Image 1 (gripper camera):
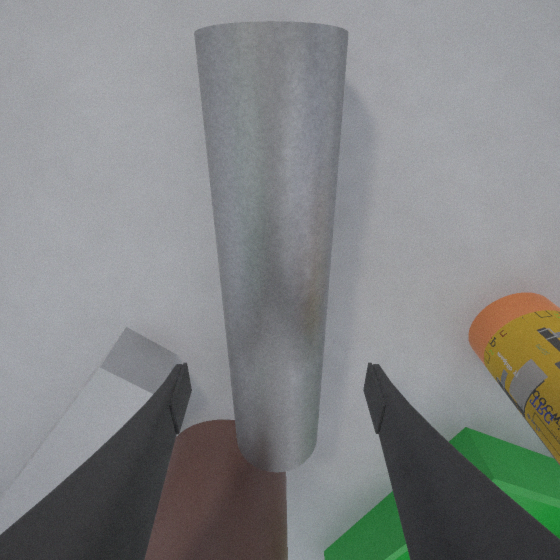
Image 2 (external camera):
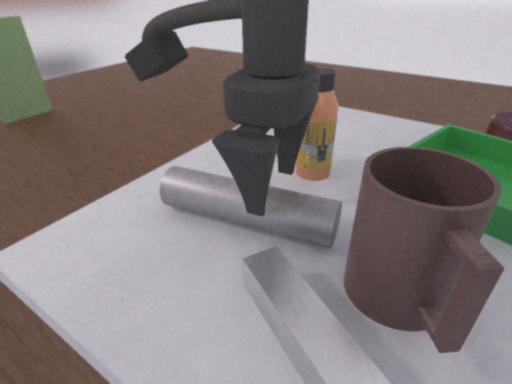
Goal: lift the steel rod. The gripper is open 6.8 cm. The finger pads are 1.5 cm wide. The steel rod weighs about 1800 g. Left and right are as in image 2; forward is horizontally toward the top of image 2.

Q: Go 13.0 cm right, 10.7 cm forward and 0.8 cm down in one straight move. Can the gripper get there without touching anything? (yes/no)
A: no
